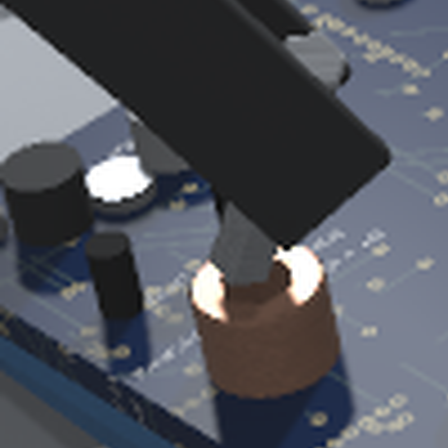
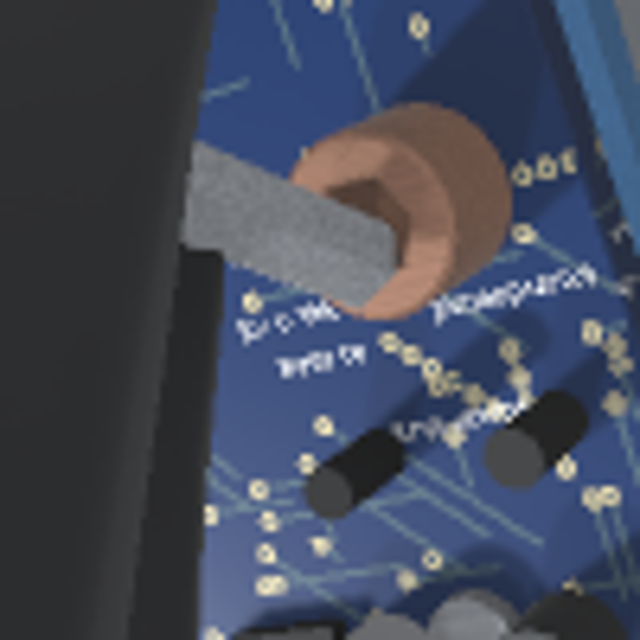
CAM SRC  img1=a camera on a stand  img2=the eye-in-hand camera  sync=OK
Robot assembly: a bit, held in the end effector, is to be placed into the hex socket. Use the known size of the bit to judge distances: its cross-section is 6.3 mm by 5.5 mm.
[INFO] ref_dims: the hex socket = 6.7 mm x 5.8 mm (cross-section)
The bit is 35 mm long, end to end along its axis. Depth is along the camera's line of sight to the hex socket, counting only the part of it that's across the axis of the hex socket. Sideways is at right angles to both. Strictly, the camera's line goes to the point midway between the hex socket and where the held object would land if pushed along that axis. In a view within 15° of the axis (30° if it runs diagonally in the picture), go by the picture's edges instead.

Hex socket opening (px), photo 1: (256, 281)
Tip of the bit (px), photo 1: (241, 259)
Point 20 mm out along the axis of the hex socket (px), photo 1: (216, 104)
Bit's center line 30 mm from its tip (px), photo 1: (302, 87)
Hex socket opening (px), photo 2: (364, 227)
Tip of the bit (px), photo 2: (360, 263)
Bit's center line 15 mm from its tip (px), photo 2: (204, 199)
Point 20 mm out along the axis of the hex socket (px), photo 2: (188, 321)
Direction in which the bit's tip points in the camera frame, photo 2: [0.60, 0.32, 0.73]
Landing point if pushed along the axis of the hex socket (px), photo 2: (372, 256)
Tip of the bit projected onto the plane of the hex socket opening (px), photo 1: (244, 272)
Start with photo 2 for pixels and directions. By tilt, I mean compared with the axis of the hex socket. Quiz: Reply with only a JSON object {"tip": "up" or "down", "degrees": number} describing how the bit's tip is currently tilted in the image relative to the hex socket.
{"tip": "down", "degrees": 30}
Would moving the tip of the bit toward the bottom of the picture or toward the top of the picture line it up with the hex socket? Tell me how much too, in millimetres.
Up, 1.8 mm
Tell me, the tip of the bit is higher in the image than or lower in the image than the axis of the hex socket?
Lower
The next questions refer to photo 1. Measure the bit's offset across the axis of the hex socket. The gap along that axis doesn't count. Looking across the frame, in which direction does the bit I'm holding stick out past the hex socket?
To the left.
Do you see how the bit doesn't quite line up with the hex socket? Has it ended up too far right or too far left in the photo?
It's ended up too far left.
